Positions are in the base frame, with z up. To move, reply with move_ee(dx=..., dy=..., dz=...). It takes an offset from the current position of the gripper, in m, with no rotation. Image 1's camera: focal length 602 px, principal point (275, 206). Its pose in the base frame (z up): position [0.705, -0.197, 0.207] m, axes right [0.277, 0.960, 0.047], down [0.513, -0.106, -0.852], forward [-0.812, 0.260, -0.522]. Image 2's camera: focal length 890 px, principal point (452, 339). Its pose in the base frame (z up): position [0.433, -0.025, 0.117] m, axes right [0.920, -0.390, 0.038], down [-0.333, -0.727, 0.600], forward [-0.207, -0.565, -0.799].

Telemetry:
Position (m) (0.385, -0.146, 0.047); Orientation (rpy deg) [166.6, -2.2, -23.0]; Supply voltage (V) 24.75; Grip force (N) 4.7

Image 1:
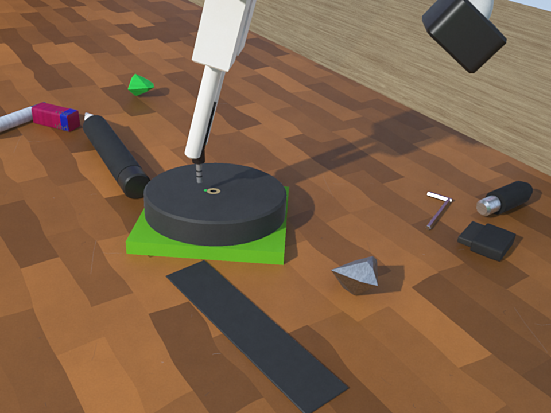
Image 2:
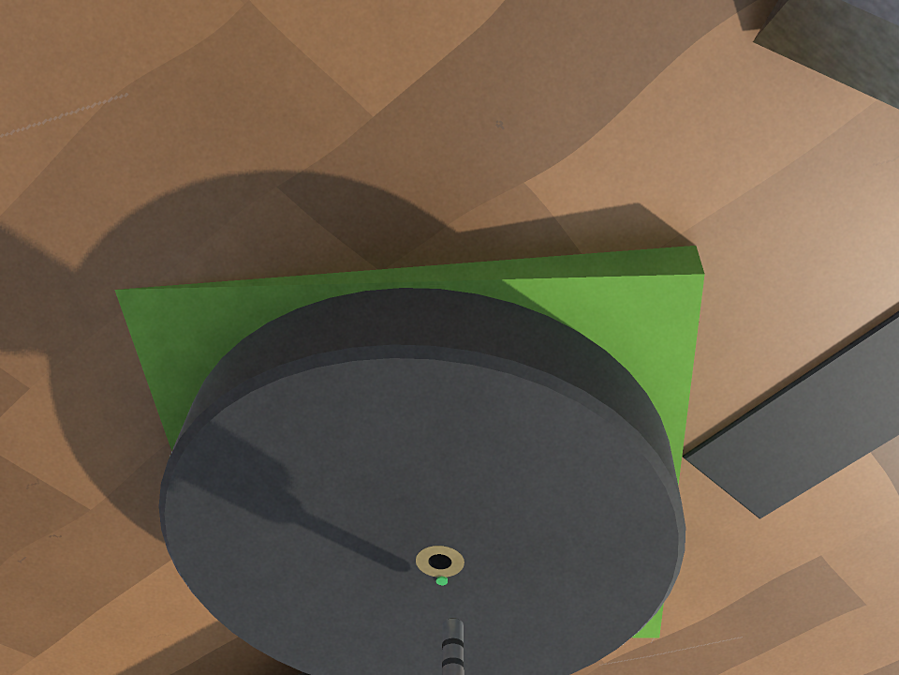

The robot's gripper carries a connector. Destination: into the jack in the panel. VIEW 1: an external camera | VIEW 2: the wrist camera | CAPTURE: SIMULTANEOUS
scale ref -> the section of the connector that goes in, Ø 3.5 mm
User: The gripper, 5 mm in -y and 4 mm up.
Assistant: move_ee(dx=0.000, dy=-0.005, dz=0.004)

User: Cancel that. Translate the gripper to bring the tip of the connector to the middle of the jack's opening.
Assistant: move_ee(dx=0.001, dy=0.008, dz=-0.006)
